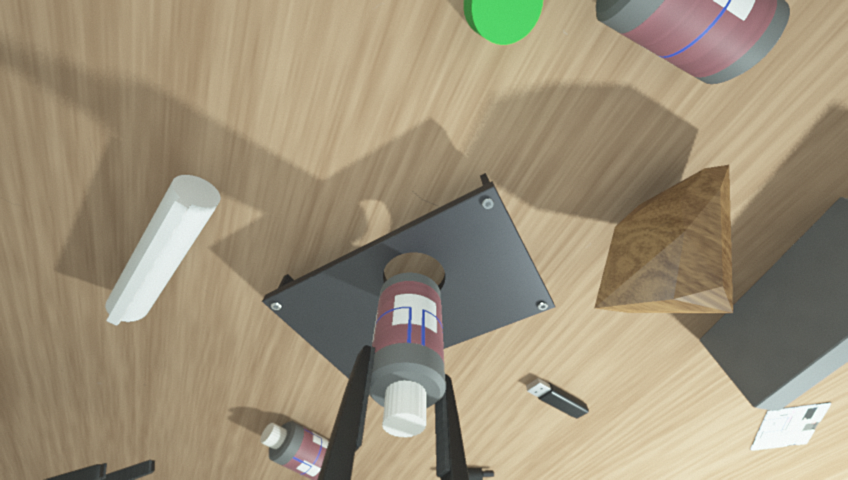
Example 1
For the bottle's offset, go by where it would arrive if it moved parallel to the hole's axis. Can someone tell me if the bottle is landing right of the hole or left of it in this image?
It's landing left of it.

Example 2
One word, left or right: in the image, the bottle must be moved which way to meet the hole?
right

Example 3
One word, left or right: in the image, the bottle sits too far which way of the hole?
left

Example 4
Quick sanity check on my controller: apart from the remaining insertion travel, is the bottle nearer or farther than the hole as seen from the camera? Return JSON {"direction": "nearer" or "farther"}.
{"direction": "farther"}

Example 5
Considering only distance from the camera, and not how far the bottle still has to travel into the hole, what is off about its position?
It is too far from the camera

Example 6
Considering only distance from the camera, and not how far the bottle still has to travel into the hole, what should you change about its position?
Move it closer to the camera
